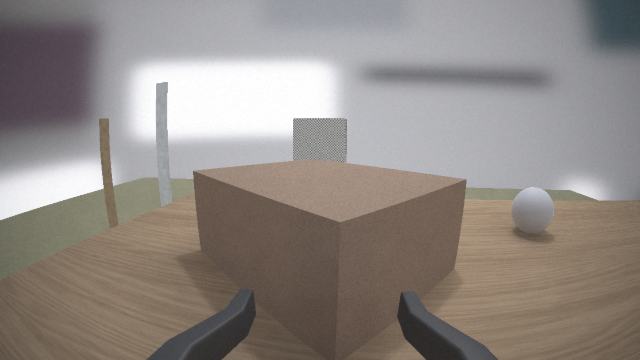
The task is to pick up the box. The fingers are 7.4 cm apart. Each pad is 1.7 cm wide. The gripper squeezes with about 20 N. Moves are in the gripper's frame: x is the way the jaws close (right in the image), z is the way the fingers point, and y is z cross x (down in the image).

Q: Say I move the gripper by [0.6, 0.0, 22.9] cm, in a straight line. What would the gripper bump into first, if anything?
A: The box

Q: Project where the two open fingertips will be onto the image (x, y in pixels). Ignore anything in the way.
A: [304, 198] and [362, 199]

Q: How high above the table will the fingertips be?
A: 4.6 cm

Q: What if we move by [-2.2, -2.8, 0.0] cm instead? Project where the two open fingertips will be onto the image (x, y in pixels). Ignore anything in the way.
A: [208, 251] and [359, 257]

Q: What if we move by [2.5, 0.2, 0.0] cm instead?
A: [303, 308] and [442, 304]

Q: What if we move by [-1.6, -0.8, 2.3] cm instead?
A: [236, 268] and [363, 272]

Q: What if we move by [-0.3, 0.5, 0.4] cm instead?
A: [252, 306] and [390, 309]
